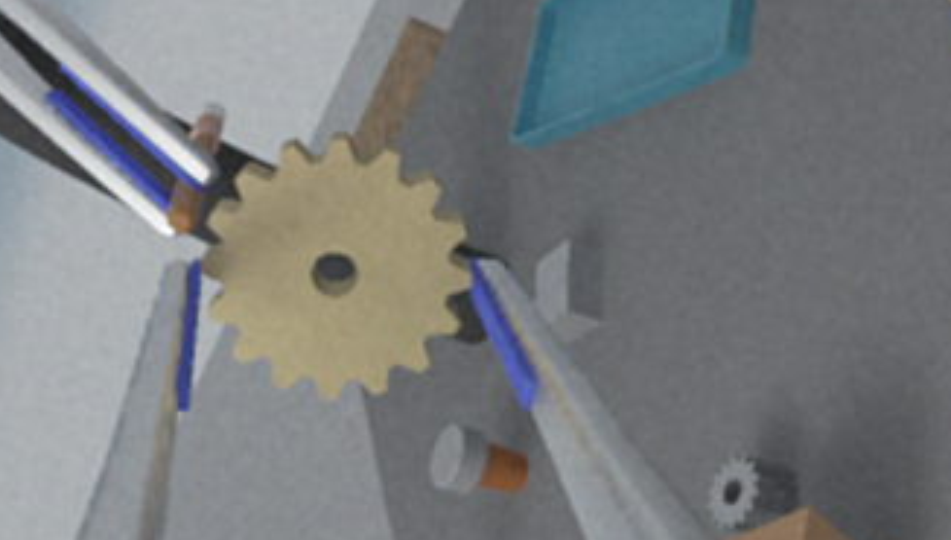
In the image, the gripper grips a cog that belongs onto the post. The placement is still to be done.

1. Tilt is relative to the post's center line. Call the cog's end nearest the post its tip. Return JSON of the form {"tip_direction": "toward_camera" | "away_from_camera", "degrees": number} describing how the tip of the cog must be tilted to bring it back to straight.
{"tip_direction": "toward_camera", "degrees": 3.4}

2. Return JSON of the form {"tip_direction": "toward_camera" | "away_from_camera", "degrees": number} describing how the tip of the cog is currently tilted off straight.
{"tip_direction": "away_from_camera", "degrees": 3.4}
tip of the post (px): x=180, y=222
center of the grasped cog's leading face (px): x=337, y=260
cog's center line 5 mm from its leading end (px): x=335, y=269
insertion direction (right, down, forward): [0.01, -0.20, 0.98]
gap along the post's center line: 1.72 cm
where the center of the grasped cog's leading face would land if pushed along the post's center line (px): x=332, y=224
